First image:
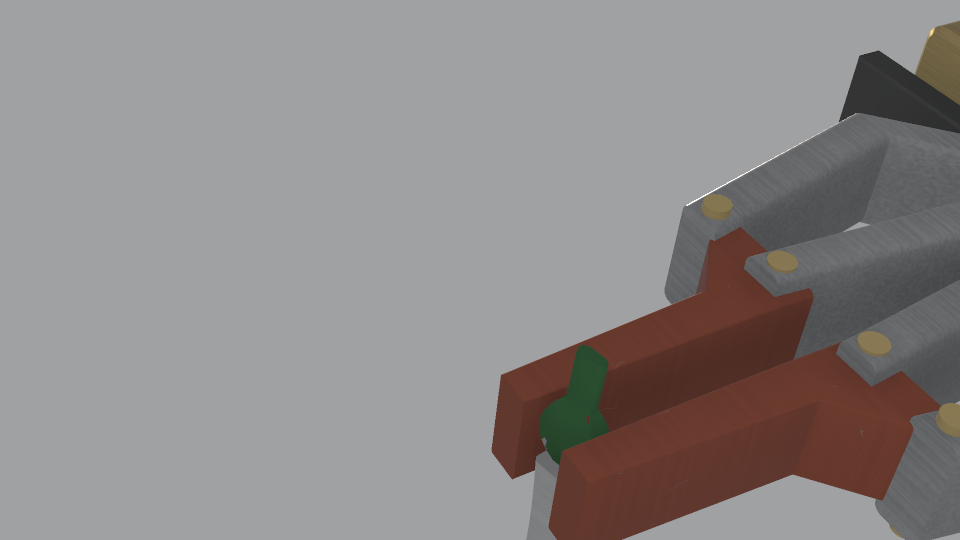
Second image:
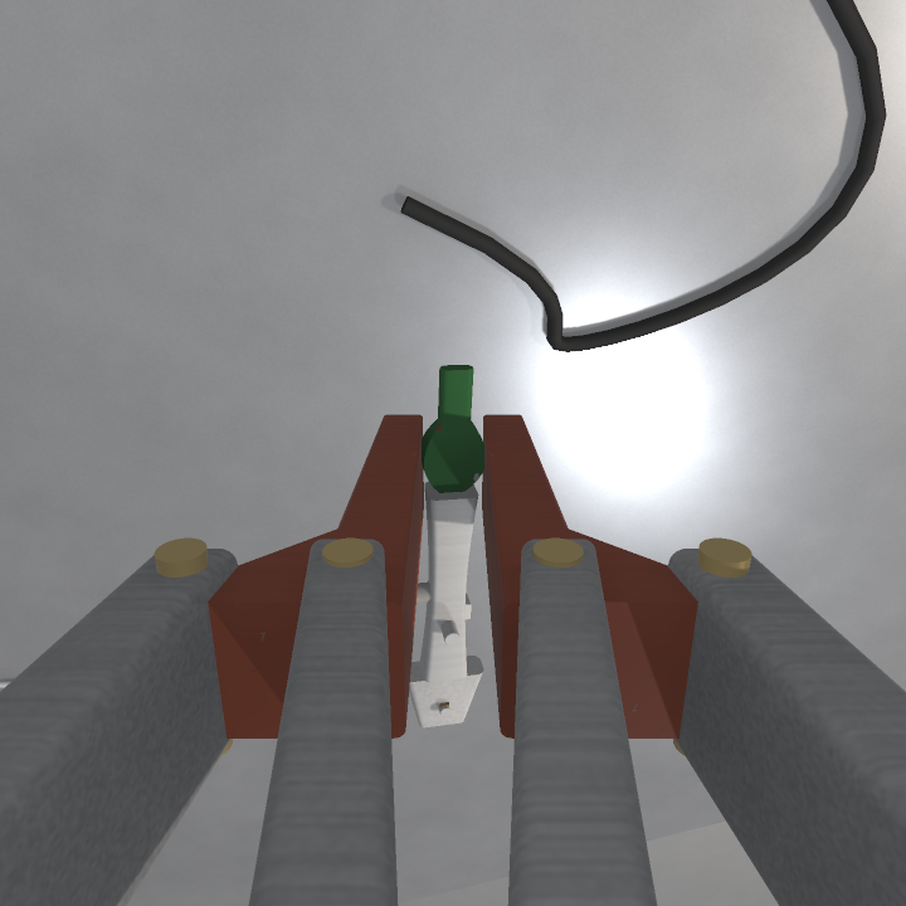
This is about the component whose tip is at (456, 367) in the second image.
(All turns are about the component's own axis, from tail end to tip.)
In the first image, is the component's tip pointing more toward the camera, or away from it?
Toward
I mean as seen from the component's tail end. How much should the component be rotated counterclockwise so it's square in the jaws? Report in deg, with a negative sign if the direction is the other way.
12
